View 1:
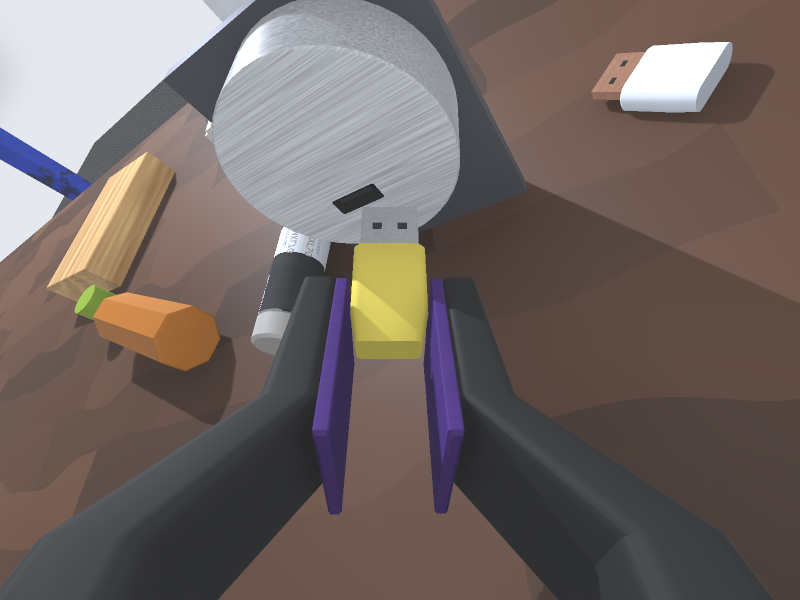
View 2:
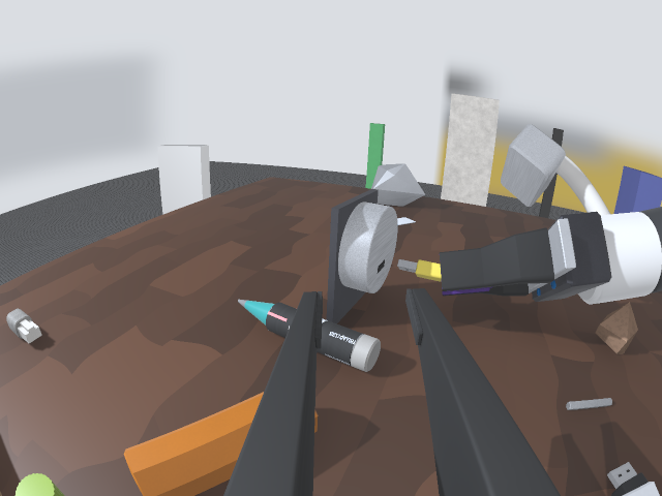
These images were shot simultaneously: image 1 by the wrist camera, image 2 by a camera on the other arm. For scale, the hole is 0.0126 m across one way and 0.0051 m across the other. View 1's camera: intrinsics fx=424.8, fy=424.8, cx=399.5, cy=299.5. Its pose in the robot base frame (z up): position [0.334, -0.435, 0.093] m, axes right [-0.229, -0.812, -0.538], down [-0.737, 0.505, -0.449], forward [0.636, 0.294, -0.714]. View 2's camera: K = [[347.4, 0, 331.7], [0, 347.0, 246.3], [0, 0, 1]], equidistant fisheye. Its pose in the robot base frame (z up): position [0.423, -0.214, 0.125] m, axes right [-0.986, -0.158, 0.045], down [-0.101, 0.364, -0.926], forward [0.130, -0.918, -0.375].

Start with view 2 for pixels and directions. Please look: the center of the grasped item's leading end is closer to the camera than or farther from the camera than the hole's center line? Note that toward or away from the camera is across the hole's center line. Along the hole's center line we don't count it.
farther
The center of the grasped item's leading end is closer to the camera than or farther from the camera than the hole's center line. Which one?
farther
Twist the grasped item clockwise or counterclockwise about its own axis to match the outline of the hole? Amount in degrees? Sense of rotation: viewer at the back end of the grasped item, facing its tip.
34 deg counterclockwise
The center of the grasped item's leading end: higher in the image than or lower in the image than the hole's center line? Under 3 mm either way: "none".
higher
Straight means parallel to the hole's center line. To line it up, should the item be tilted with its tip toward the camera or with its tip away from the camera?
Tilt it 3° with its tip away from the camera.
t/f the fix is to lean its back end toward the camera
true
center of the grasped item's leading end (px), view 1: (389, 213)
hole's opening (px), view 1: (357, 199)
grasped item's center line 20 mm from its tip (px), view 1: (389, 287)
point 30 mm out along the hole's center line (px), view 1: (344, 306)
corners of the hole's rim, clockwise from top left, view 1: (331, 202), (372, 182), (385, 196), (344, 214)
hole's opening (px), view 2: (381, 266)
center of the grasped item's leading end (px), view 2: (399, 264)
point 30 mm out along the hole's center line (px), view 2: (428, 277)
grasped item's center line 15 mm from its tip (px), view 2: (422, 269)
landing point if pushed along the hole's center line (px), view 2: (386, 261)
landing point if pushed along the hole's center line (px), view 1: (391, 185)
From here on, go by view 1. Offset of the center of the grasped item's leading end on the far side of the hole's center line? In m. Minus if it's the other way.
-0.0060
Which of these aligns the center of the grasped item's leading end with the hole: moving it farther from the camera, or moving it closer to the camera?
farther
